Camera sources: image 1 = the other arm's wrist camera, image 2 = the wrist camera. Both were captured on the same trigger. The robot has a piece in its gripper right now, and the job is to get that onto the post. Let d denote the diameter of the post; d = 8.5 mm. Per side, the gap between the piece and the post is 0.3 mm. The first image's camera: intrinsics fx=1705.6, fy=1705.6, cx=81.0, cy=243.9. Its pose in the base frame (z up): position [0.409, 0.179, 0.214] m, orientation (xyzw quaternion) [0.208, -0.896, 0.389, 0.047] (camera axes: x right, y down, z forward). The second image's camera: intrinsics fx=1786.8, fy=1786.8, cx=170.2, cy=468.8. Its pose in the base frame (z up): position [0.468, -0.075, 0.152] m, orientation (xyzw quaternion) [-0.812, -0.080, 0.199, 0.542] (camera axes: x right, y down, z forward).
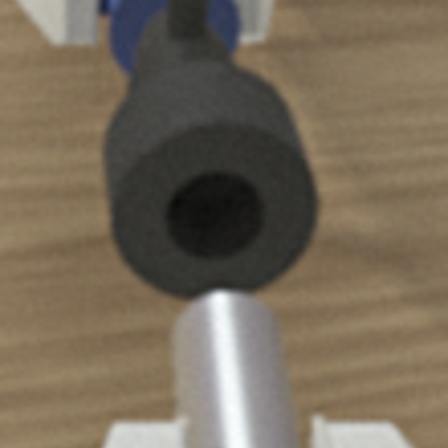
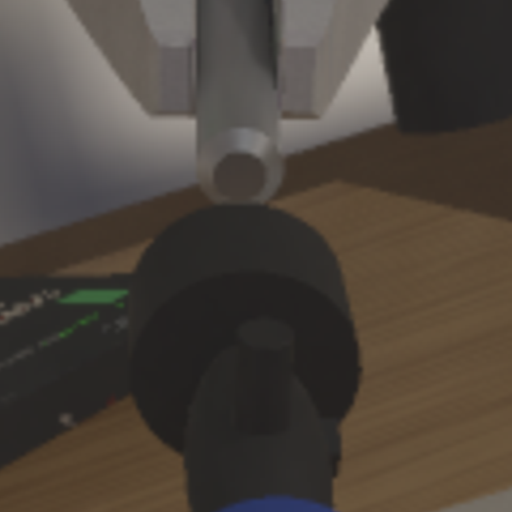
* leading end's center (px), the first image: (215, 216)
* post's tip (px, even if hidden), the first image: (225, 325)
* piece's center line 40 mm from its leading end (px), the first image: (175, 31)
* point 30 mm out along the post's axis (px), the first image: (202, 141)
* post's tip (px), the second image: (240, 176)
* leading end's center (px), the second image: (236, 299)
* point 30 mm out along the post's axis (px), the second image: (247, 328)
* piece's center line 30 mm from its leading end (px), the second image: (261, 499)
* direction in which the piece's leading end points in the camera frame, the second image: [-0.03, -0.57, 0.82]
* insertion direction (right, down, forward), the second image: [0.01, -0.55, 0.83]
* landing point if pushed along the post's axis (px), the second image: (232, 199)
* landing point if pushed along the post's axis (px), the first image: (232, 350)
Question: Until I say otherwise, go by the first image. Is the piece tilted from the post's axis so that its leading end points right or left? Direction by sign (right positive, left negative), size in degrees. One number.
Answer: 2.6
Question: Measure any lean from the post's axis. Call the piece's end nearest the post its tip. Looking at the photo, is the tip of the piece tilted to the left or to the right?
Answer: To the right.
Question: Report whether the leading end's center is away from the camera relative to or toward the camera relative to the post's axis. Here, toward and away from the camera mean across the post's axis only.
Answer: away
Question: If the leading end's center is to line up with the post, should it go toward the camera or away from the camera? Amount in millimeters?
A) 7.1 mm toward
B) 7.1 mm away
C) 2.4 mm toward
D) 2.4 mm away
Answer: C
